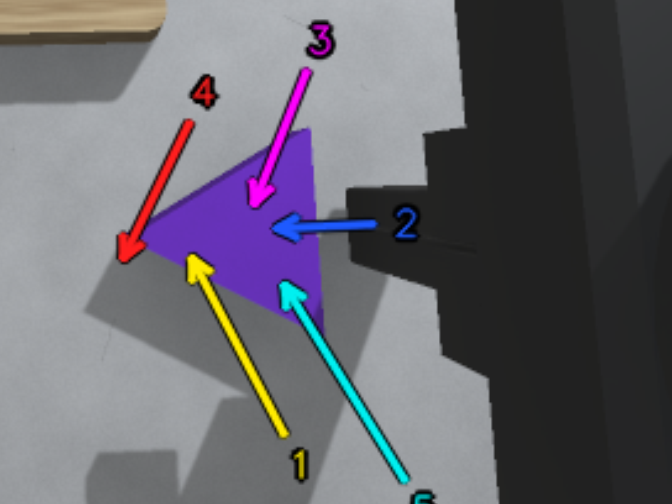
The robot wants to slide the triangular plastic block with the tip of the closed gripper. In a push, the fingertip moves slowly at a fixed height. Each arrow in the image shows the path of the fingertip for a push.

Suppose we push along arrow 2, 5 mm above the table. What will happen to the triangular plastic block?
It slides along with almost no turn.
